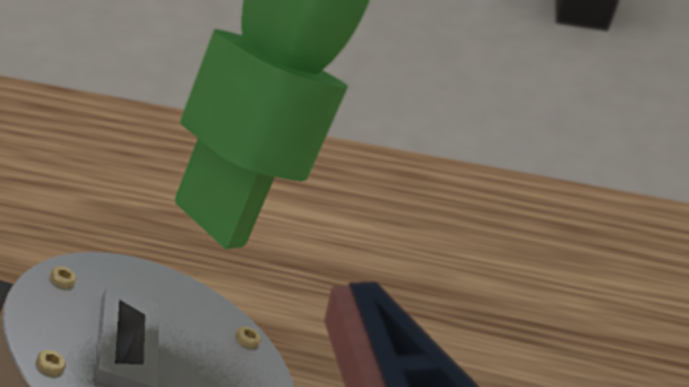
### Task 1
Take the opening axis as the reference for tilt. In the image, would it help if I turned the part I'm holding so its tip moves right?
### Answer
No
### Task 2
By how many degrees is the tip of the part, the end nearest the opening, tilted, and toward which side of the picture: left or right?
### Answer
5° to the right
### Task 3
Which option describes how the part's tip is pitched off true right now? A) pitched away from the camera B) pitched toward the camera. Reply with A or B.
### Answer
B
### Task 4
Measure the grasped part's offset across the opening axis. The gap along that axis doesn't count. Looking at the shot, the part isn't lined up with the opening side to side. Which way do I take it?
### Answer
Left
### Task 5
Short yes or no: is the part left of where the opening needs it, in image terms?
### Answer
No
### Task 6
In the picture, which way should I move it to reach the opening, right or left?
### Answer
left
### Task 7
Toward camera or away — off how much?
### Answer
5.7 mm away from the camera.
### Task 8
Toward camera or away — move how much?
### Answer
5.7 mm toward the camera.
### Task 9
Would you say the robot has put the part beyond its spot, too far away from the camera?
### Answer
Yes
